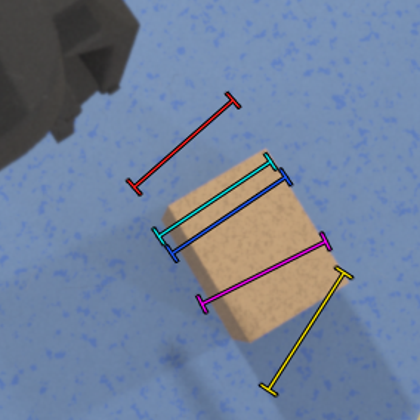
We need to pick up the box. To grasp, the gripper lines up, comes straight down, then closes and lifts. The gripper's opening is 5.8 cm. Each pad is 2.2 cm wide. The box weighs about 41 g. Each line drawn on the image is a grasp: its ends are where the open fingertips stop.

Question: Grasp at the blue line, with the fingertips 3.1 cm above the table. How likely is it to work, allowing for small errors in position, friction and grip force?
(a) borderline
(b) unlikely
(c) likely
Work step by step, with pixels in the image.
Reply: Open fingertips: [171, 253] and [285, 177]
Way in: clear.
The fingers overlap it by 2.9 cm from their tips.
Width at the pads: 4.5 cm
Once gripped, the pads press on it head-on.
Weight: about 41 g
Center of mass: [248, 248], 1.6 cm horizontally from the middle of where it's gripped
The pads can hold that.
Answer: c
